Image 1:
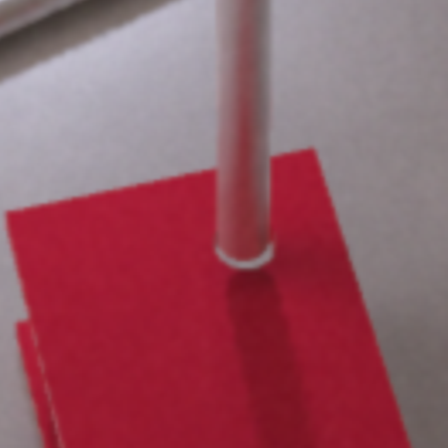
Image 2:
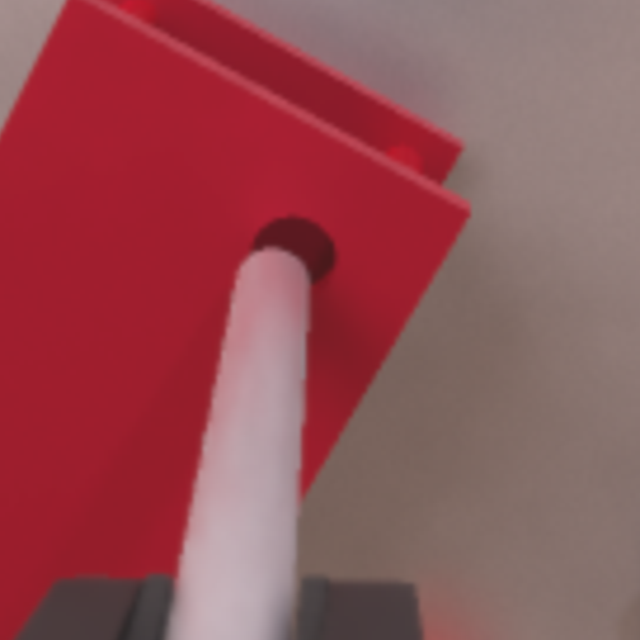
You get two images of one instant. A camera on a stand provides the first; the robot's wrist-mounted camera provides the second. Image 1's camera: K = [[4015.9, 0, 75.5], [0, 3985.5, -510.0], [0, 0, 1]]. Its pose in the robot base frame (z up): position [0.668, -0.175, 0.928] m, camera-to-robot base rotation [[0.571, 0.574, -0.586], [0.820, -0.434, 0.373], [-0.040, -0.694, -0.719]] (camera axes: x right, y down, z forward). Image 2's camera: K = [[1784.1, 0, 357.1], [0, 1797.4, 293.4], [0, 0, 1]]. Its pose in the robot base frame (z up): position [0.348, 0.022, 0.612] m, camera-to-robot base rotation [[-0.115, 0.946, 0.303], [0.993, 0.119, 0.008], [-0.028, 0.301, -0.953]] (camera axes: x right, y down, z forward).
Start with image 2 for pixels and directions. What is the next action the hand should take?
Move the held tube 1.4 mm to the right and 2.0 mm toward the viewer. Then push it straight in.
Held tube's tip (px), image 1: x=243, y=239
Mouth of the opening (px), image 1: x=245, y=241
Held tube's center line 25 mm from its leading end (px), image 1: x=243, y=133
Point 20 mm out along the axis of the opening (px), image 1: x=244, y=163
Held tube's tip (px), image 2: x=272, y=284
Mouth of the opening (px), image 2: x=292, y=258
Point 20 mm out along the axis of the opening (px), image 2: x=279, y=318
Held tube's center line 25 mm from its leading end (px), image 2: x=263, y=360
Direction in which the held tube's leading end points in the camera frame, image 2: [-0.01, -0.28, 0.96]
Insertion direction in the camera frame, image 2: [0.03, -0.30, 0.95]
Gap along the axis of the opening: 4.1 mm
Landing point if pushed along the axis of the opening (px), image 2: x=275, y=273
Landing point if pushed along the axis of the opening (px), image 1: x=243, y=255
